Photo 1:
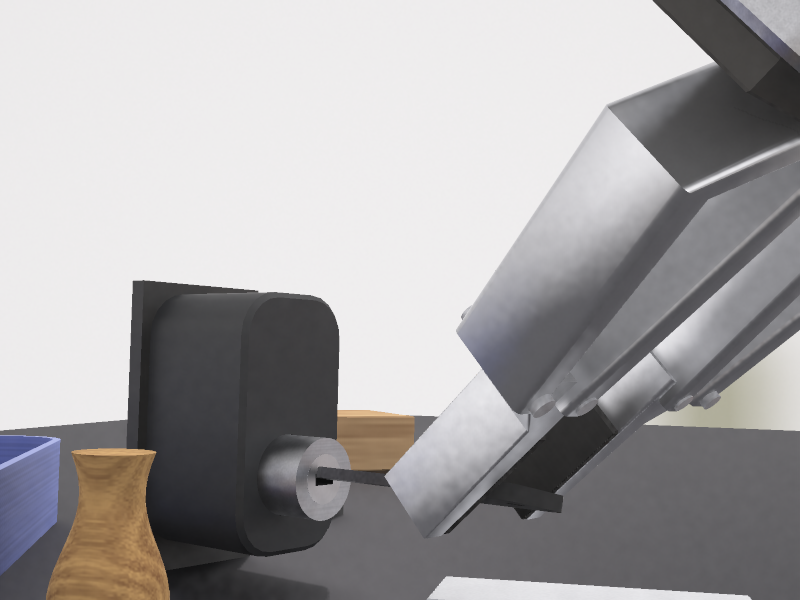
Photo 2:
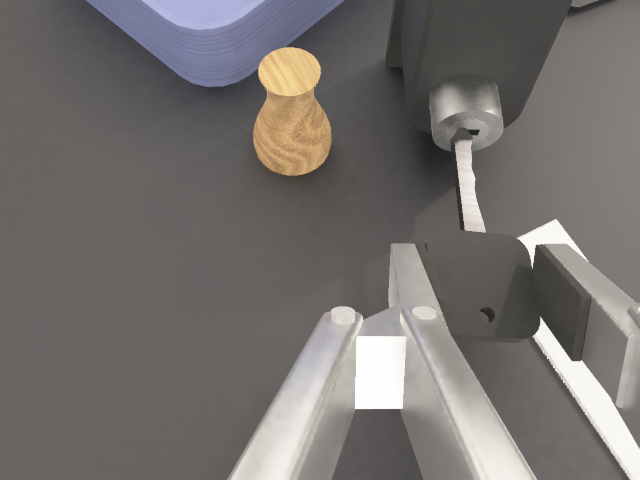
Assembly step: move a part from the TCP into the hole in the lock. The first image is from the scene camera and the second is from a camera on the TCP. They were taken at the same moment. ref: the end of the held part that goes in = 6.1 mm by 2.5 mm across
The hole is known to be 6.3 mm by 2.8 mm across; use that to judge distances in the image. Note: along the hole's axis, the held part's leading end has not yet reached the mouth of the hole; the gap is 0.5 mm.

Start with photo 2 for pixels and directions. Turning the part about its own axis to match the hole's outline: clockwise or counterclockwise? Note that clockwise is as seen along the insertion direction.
counterclockwise
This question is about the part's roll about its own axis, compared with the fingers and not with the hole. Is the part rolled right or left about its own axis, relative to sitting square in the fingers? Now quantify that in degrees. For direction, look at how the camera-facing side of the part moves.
right, 11 deg
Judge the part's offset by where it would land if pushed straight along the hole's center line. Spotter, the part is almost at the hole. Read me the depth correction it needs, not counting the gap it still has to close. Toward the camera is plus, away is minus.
-2 mm
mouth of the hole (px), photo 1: (324, 479)
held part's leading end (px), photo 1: (319, 472)
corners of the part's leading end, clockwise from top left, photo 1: (317, 466), (322, 467), (321, 478), (316, 477)
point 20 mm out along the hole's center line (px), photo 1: (388, 486)
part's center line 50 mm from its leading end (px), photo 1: (495, 493)
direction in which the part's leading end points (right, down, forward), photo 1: [-0.79, 0.01, 0.61]
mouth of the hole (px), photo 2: (467, 132)
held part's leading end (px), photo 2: (461, 130)
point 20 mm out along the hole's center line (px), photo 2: (475, 193)
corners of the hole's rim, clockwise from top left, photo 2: (457, 129), (480, 129), (477, 135), (455, 135)
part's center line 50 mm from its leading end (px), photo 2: (481, 296)
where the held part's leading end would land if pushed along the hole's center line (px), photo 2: (460, 128)
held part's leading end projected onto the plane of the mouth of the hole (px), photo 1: (317, 472)
